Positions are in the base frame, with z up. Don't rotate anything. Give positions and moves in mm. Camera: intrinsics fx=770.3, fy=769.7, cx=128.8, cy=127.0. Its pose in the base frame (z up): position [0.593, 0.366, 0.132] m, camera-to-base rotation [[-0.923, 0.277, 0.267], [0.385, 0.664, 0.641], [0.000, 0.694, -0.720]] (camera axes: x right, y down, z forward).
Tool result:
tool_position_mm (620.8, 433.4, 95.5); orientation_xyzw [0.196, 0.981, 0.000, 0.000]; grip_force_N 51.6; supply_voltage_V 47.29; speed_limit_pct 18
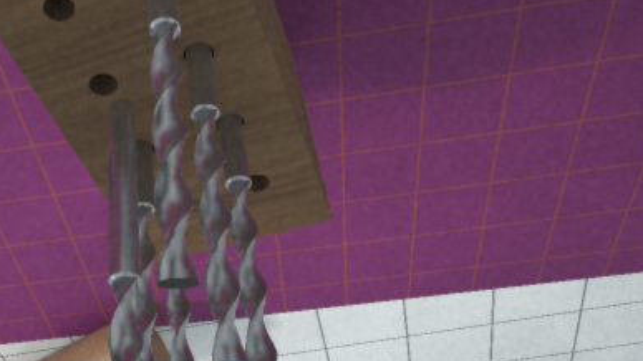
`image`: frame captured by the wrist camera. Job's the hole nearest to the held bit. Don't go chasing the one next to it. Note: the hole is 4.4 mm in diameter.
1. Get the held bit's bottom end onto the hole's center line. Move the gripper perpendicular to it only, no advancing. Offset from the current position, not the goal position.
(3.1, 0.5, 0.0)
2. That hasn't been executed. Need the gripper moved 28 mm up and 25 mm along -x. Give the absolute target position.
(595.8, 433.4, 123.5)
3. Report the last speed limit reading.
18%
